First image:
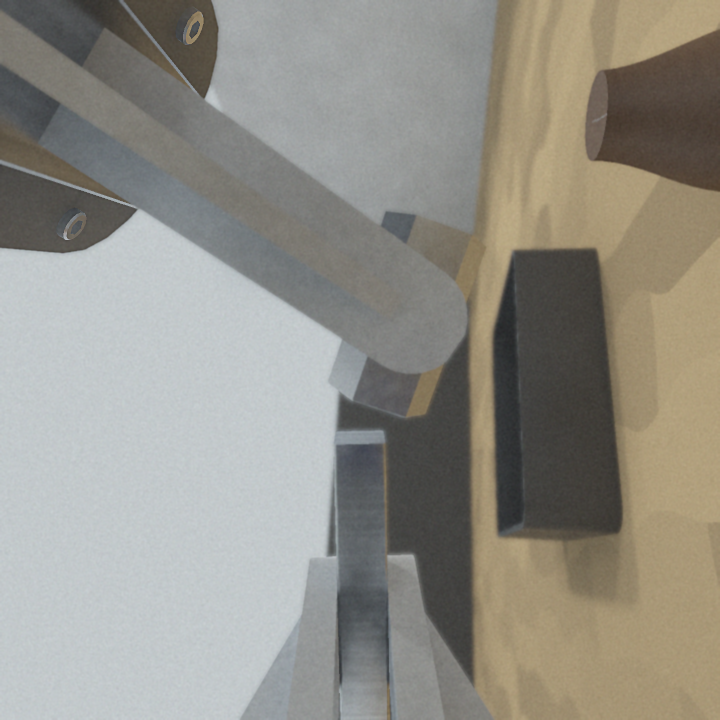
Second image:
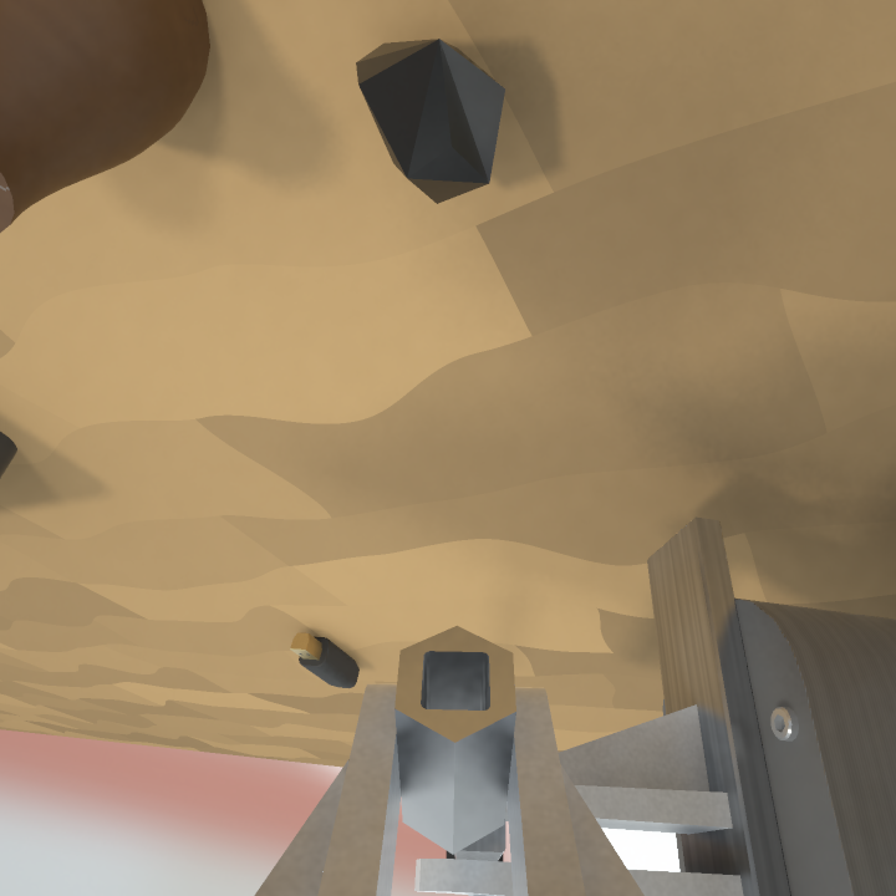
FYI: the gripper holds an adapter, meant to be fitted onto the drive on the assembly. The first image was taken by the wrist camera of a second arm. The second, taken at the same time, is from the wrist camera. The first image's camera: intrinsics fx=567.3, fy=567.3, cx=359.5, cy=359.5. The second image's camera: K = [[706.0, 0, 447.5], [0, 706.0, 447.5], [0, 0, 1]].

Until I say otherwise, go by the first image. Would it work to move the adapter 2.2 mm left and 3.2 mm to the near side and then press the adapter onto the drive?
No. Tilt the adapter's back end 20° left, pivoting on its leading end. Then make that move, and guide it straight on.
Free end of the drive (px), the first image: (359, 436)
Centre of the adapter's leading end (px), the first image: (375, 400)
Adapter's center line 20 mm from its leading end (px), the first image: (428, 251)
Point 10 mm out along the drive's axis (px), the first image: (357, 357)
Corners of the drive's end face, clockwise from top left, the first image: (334, 431), (383, 430), (386, 443), (332, 444)
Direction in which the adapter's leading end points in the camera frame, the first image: [-0.33, 0.94, 0.13]
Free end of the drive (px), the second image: (479, 821)
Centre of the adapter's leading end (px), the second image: (453, 795)
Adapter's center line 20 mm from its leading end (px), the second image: (455, 697)
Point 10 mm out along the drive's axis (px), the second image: (481, 812)
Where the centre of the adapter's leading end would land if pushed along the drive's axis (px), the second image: (454, 800)
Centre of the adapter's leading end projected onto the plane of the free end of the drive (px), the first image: (376, 430)
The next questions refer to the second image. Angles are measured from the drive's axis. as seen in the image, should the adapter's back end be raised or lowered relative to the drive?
it should be lowered.
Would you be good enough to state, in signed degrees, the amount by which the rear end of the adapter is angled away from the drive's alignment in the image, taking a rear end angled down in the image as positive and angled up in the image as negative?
-20°
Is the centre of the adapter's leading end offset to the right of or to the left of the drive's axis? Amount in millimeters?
Left, 3.1 mm
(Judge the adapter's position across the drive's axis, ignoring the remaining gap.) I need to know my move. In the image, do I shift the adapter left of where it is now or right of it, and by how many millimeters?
Right of it, 3.1 mm
